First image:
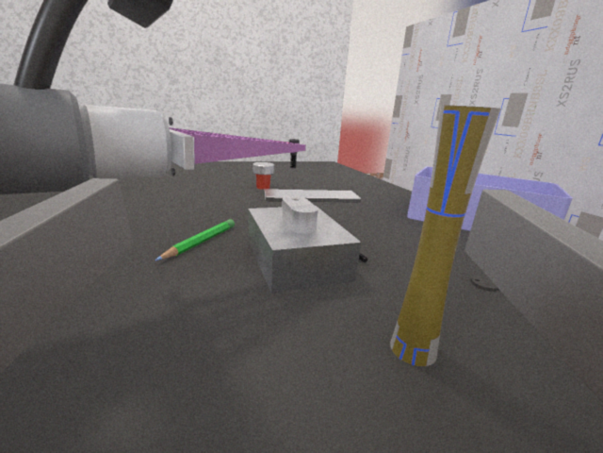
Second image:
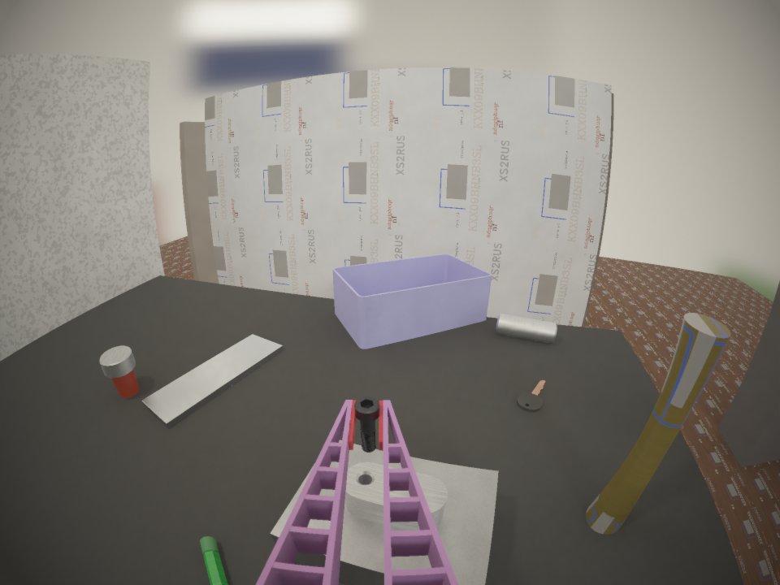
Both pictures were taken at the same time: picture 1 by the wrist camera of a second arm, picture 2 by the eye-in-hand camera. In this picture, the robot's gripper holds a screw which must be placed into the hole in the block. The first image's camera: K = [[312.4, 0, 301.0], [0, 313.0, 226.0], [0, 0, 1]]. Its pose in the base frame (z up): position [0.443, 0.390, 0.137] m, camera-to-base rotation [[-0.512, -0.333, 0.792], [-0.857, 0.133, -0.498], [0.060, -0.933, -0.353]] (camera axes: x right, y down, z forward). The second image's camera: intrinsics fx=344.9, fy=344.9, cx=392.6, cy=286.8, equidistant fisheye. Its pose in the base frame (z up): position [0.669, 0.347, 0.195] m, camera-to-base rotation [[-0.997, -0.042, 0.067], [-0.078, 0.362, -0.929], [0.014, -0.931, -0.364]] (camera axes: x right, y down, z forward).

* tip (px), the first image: [293, 167]
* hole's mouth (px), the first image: [295, 199]
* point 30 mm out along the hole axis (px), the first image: [297, 167]
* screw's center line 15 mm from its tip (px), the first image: [293, 150]
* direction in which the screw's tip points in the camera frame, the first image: [-0.05, 0.93, 0.36]
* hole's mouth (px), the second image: [365, 478]
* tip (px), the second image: [368, 447]
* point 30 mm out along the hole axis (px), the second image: [362, 436]
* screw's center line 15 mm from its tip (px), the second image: [367, 422]
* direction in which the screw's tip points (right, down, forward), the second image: [-0.01, 0.93, 0.38]
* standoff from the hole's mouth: 30.4 mm
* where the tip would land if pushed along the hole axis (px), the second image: [370, 489]
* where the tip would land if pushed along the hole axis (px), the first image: [291, 200]
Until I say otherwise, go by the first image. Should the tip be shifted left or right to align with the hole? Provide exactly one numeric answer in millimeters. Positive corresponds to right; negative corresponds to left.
3.9
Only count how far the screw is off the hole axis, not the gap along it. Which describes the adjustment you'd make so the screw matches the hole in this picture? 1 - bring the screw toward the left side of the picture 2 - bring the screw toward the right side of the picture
2
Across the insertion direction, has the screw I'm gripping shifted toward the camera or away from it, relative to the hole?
It has shifted toward the camera.
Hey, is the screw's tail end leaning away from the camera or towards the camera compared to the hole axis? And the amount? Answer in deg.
0°
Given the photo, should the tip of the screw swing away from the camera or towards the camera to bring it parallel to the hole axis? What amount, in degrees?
0°
